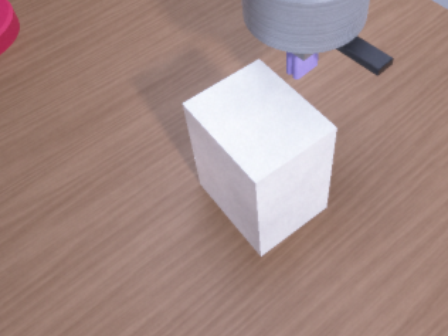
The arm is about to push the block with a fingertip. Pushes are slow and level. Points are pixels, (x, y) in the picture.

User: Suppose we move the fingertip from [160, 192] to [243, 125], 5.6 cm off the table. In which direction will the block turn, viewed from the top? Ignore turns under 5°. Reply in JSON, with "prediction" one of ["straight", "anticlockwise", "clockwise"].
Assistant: {"prediction": "clockwise"}
